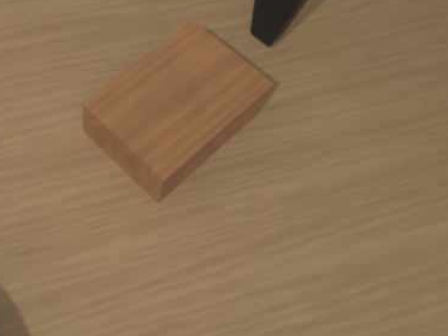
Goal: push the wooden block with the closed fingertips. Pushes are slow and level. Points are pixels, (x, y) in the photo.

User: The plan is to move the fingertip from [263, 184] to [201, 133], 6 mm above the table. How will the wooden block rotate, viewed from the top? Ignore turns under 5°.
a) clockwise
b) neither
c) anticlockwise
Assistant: b

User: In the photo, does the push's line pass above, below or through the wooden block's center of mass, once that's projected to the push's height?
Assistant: Through it

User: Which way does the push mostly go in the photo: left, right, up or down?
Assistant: left
